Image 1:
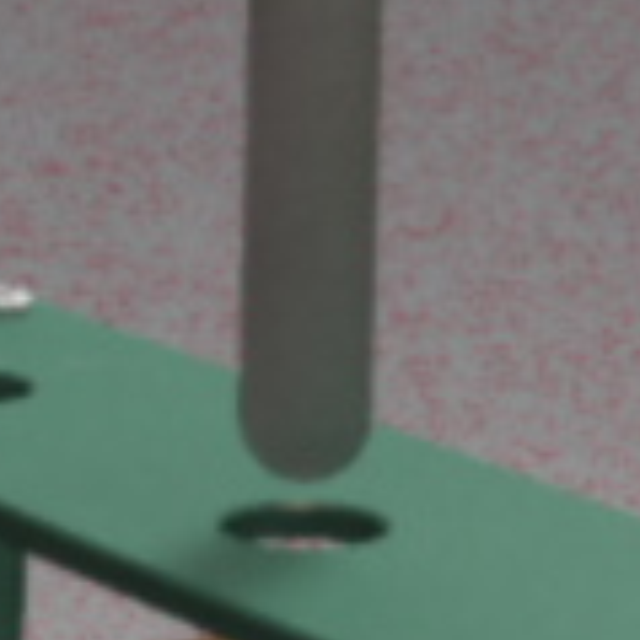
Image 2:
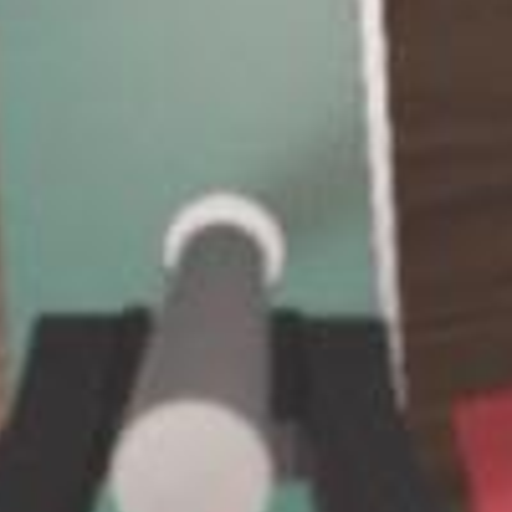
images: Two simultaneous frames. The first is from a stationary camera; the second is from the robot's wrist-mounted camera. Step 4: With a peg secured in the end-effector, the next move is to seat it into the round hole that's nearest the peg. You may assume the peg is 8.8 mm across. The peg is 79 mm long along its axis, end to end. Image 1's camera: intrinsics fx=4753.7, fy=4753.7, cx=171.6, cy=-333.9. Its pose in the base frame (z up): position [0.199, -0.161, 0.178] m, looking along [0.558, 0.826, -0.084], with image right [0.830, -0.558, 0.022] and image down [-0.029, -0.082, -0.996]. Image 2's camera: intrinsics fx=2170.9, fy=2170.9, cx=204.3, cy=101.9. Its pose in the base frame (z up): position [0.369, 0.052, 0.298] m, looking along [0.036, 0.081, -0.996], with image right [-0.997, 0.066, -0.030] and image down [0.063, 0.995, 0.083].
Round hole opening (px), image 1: x=302, y=523
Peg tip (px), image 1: x=303, y=479
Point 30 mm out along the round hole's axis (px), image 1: x=313, y=64
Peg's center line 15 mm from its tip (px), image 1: x=308, y=250
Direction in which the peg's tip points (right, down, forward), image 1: [-0.02, 1.00, 0.08]
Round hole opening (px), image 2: x=223, y=255
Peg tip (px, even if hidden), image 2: x=222, y=260
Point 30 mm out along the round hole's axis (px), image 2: x=214, y=313
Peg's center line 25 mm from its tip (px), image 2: x=215, y=308
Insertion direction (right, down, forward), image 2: [0.03, -0.08, 1.00]
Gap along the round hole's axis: 3 mm
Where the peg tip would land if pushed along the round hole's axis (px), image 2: x=223, y=255
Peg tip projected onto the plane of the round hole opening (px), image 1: x=302, y=523
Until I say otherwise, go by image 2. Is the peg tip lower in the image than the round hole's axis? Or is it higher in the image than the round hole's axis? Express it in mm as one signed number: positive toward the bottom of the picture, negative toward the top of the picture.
0
